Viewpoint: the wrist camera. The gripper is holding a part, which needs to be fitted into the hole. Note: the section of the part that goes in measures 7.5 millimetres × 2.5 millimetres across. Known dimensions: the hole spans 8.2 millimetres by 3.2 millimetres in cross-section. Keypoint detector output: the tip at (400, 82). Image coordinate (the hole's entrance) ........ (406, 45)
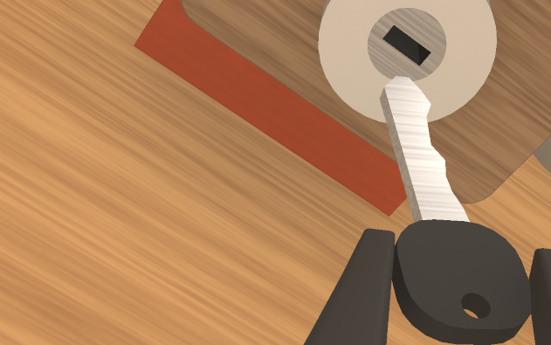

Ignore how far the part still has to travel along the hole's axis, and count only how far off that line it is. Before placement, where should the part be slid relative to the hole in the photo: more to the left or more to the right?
It should be slid more to the right.
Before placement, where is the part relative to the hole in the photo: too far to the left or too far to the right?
It's too far to the left.
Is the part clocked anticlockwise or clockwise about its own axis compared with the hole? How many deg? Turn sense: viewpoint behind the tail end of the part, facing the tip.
anticlockwise, 22 degrees
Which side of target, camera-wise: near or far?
Far.
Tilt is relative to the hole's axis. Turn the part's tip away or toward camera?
away
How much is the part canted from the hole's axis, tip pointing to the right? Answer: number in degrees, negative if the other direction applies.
-11
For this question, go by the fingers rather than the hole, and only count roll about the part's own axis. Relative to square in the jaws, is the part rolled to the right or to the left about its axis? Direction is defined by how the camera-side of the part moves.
right
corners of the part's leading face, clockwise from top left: (395, 75), (408, 77), (404, 89), (391, 87)
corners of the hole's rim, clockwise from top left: (393, 24), (431, 52), (419, 66), (382, 38)
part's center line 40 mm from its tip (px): (460, 279)
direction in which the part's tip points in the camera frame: [-0.15, -0.75, 0.65]
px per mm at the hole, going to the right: 5.9
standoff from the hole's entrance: 11.3 mm
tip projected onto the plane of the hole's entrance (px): (399, 55)
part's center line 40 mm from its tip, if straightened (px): (401, 215)
